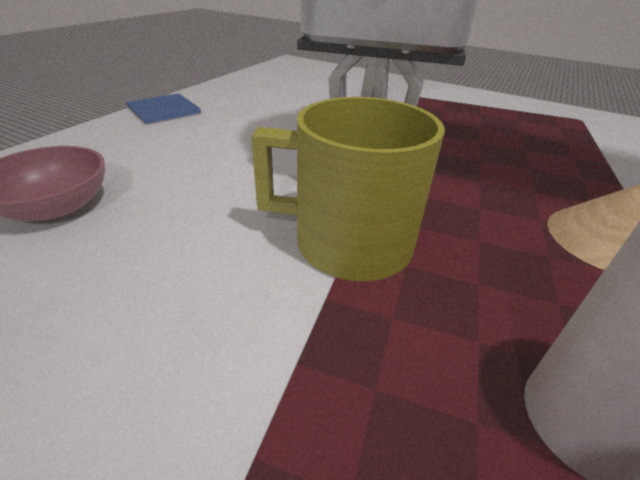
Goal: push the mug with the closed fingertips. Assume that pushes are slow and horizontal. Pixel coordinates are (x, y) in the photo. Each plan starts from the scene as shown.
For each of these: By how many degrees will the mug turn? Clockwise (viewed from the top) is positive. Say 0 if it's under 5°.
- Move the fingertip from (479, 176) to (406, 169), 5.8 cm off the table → 0
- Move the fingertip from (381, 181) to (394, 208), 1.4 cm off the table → 14
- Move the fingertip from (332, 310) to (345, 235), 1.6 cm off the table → 0
